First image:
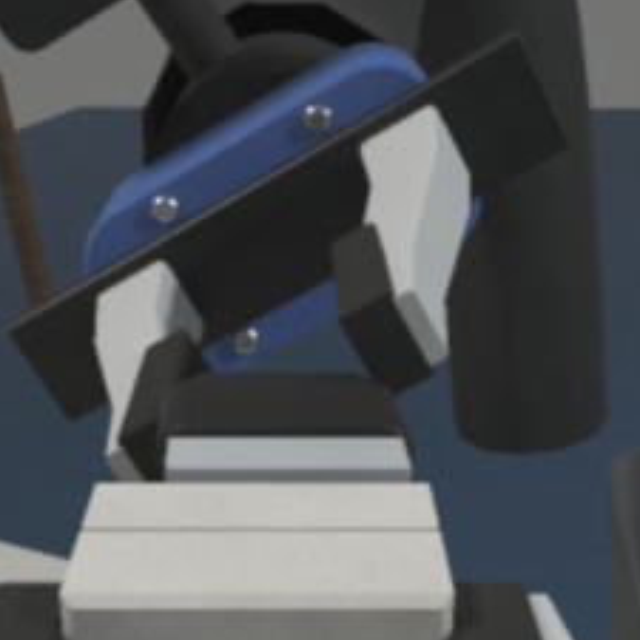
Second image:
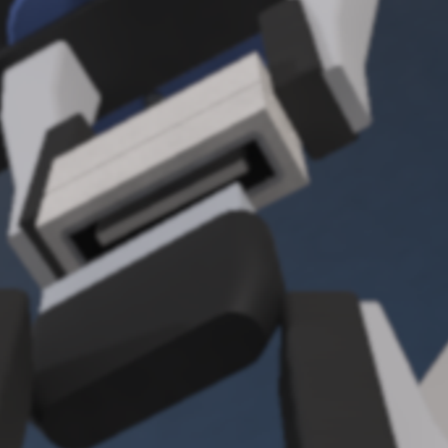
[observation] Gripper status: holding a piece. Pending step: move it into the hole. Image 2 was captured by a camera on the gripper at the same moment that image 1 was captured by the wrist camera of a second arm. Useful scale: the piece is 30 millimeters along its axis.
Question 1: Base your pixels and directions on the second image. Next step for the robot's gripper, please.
Tilt the piece's tail end 2 degrees to the left, pivoting on its leading end. Shift the piece 2.3 mm to the right and 1.3 mm toward the viewer. Then slide it straight in.
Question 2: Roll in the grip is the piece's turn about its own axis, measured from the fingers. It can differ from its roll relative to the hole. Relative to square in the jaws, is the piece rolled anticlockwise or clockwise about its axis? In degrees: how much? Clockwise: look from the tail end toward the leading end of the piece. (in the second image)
Anticlockwise, 31 degrees
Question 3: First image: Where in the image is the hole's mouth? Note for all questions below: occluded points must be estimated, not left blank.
[263, 536]
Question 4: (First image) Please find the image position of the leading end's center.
[288, 489]
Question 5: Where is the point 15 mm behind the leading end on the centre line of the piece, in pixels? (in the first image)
[283, 438]
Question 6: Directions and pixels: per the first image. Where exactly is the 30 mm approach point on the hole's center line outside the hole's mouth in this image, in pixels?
[268, 429]
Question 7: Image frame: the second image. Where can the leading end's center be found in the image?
[150, 253]
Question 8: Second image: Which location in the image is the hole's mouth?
[171, 205]
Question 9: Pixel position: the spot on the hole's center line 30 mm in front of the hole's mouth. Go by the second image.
[166, 321]
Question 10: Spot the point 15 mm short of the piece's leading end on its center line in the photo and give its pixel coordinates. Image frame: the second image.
[151, 312]
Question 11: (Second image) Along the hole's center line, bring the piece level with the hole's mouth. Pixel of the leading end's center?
[153, 213]
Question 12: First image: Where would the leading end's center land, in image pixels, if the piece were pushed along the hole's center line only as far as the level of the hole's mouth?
[288, 535]
